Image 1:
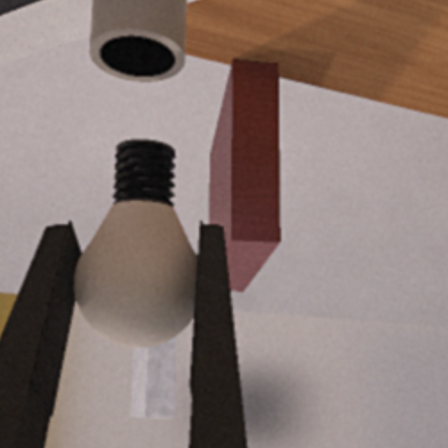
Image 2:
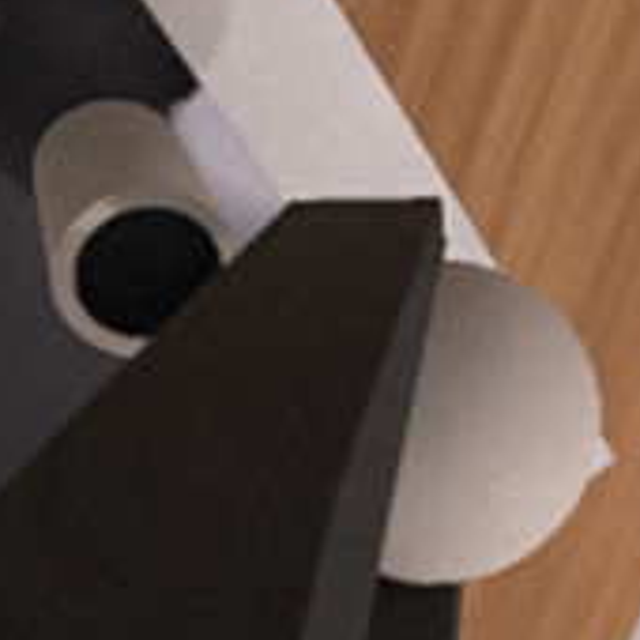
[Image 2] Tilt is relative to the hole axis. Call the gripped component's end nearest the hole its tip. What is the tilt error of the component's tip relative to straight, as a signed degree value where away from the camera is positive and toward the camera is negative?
-2°

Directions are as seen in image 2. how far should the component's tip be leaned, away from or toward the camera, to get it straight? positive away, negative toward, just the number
+2°

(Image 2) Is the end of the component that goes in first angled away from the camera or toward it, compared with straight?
toward

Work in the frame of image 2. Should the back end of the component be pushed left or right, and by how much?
Left, 5°

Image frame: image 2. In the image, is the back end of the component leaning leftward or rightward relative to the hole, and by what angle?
Rightward, 5°

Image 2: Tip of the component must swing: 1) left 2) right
2

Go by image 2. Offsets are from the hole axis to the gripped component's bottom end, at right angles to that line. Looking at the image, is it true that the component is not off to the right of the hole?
No

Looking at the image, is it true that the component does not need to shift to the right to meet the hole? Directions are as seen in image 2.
Yes

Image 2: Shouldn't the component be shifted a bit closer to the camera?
Yes

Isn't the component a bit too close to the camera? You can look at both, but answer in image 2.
No
